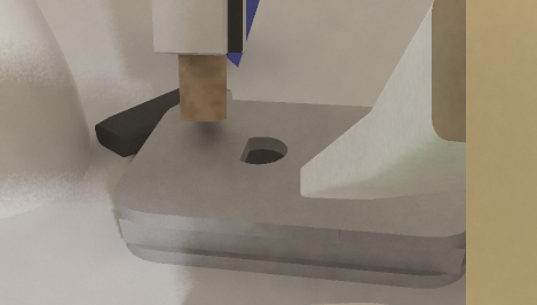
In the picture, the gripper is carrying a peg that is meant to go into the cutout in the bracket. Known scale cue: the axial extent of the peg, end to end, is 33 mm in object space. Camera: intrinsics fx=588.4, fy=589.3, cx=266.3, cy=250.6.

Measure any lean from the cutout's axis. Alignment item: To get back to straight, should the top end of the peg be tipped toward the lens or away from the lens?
The top end should be tipped 18° toward the lens.
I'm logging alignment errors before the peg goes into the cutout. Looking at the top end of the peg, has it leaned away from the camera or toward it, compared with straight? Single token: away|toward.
away
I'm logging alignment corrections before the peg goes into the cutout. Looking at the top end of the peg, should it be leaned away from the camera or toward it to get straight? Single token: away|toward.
toward
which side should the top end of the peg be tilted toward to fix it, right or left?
left
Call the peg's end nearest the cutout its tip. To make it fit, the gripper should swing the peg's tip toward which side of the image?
Right
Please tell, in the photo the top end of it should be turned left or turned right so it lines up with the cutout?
left
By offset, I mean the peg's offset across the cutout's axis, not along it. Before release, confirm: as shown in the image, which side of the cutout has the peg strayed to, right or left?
Left
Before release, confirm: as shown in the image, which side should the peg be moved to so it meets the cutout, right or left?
Right
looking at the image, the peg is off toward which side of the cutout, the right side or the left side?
the left side
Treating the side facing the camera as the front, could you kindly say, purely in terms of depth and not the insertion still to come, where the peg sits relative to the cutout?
Behind it
